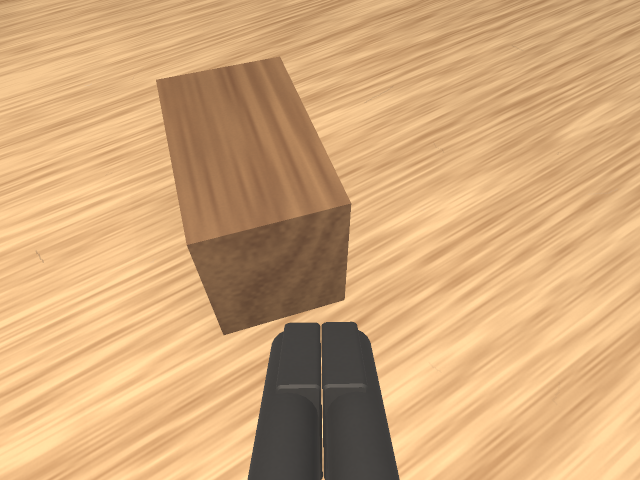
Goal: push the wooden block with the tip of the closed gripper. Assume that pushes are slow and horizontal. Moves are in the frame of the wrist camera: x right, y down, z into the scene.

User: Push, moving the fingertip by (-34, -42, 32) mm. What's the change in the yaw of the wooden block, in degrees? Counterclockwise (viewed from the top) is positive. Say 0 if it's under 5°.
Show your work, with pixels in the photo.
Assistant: The push goes from (321, 363) to (219, 211).
In the photo, it goes mostly up.
The center of mass is at (252, 192). Projected to the push's height, it's at (243, 146).
The push's line passes left of the center of mass.
Pushing up, left of the center of mass, turns it clockwise.
Answer: -16

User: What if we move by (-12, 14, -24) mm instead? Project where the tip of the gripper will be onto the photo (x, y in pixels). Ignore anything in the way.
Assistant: (265, 461)

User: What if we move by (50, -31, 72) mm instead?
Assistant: (439, 242)

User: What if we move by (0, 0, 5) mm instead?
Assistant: (321, 358)

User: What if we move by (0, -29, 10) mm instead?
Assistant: (321, 253)
